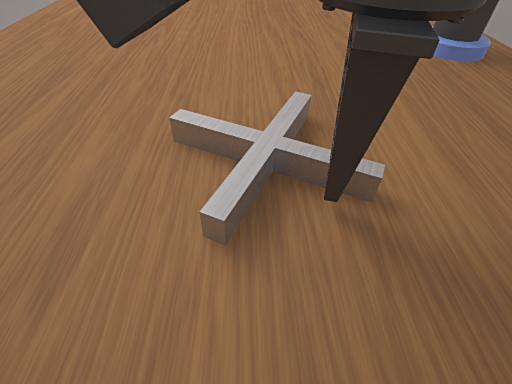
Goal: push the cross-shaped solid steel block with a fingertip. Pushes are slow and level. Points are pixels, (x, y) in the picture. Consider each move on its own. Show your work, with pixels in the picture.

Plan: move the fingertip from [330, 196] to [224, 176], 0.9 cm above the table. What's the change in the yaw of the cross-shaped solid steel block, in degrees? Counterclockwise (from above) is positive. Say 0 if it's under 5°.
Center of mass: [268, 151]
Looking along the push, its line passes 3.4 cm left of the center of mass.
Pushing on the left turns it clockwise.
Answer: -19

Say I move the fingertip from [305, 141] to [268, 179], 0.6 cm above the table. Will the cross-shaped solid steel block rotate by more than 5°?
Center of mass: [268, 151]
Looking along the push, its line passes 1.4 cm left of the center of mass.
Pushing on the left turns it clockwise.
Answer: Yes
